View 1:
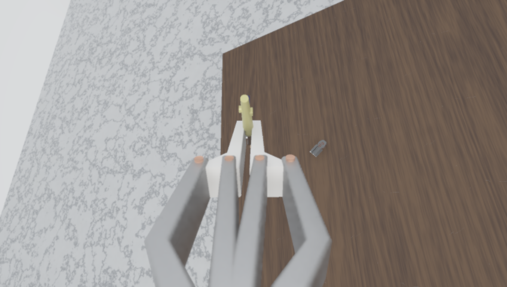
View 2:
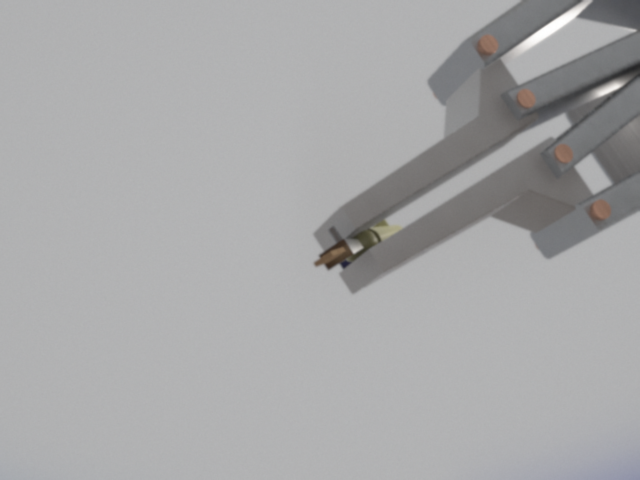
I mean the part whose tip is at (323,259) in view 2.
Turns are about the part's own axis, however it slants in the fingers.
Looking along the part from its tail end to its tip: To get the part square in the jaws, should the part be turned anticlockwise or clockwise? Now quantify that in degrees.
clockwise, 1 deg
